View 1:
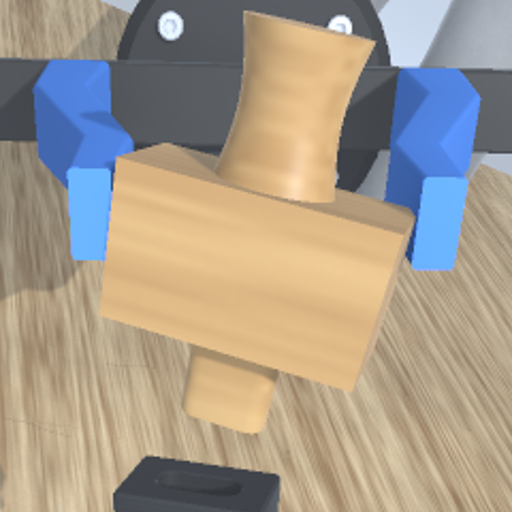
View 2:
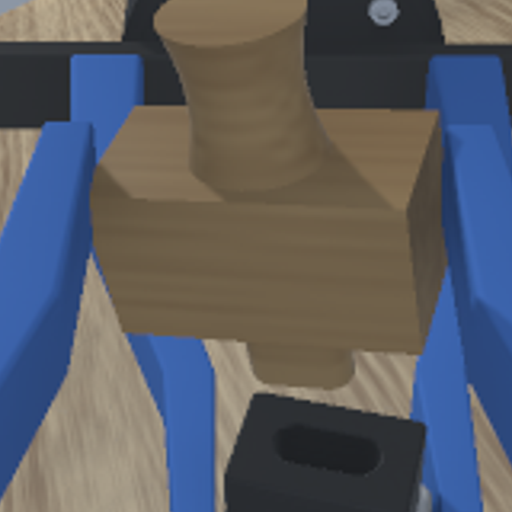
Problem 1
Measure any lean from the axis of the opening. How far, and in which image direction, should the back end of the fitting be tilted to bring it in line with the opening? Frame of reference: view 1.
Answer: 9° to the left

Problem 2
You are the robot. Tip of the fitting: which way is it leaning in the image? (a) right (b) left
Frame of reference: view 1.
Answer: b

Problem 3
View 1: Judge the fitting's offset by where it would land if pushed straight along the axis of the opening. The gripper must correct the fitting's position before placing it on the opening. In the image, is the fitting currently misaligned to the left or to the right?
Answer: To the right

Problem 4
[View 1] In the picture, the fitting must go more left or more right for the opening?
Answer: More left

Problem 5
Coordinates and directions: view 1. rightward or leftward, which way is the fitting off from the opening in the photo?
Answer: rightward

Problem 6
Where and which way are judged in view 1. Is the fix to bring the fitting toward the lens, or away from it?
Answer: Away from the lens, 2 mm.

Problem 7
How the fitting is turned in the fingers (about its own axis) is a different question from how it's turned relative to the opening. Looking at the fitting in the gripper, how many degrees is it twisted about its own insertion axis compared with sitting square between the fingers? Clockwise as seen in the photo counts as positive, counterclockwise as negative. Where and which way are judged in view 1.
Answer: 16°

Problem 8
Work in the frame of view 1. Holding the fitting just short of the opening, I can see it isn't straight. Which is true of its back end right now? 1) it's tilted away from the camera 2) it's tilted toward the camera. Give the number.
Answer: 2

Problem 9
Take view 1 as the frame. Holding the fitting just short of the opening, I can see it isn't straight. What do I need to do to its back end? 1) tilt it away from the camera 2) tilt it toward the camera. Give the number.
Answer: 1
